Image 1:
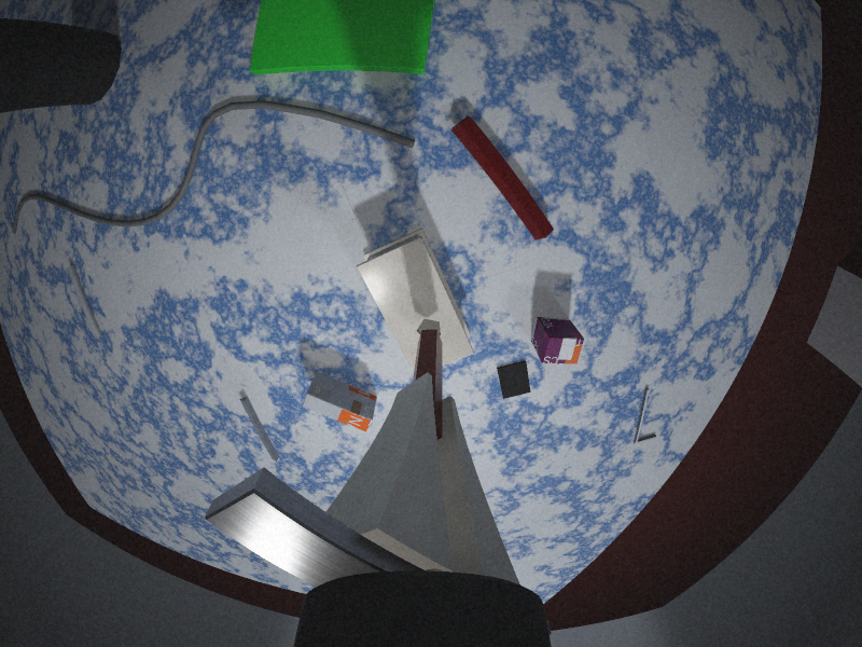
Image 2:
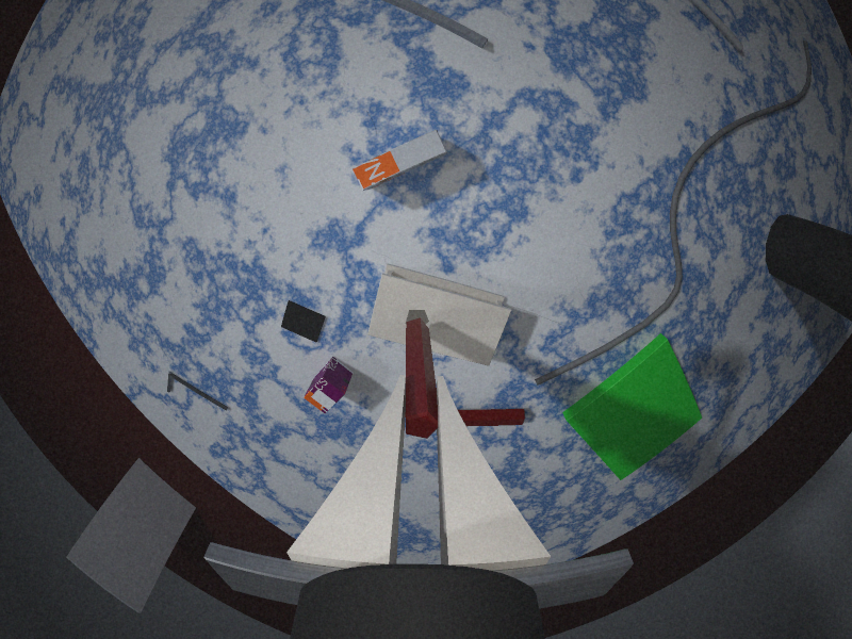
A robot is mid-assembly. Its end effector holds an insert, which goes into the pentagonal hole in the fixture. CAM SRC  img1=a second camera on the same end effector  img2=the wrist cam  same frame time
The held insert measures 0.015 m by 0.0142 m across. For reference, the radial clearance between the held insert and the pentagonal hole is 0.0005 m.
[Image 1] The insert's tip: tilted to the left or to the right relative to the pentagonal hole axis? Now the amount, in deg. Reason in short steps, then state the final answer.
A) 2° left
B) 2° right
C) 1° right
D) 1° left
Tip at (429, 338)
30 mm back along its center line: (428, 361)
If it were straight, that would be at (429, 364)
The difference has a component of 1.4 px to the left
At about 1.83 px/mm, that's 1.4 / 1.83 = 0.8 mm
Its back end leans asin(0.8 / 30) = 2° that way, so its tip points to the right
Answer: B
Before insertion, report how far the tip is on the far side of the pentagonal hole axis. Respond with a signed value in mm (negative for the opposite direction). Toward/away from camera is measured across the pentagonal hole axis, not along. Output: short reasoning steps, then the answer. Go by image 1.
Image 1: tip at (429, 338), pentagonal hole at (429, 329)
Image 2: tip at (416, 327), pentagonal hole at (417, 319)
Let g be the gap along the axis, d the offset away from image 1's camera, and s the offset to the right in image 1
s ≈ 0.3 mm
In image 1 it looks 5.5 mm out along the axis: 0.45 g + 0.89 d = 5.5
In image 2 it looks 5.1 mm out along the axis: 0.39 g - 0.51 d + 0.76 s = 5.1
Solving: g = 12.4 mm, d = -0.1 mm
Answer: -0.1
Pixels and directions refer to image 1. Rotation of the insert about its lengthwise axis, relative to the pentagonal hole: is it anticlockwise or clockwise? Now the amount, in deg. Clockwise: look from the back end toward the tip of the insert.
15° anticlockwise
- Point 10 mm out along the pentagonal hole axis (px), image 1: (429, 336)
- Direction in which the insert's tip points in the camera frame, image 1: [0.03, -0.38, 0.92]
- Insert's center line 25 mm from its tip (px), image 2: (417, 347)
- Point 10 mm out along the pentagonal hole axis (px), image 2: (416, 325)
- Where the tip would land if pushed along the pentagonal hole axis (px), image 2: (417, 320)
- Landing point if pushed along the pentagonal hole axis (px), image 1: (429, 329)
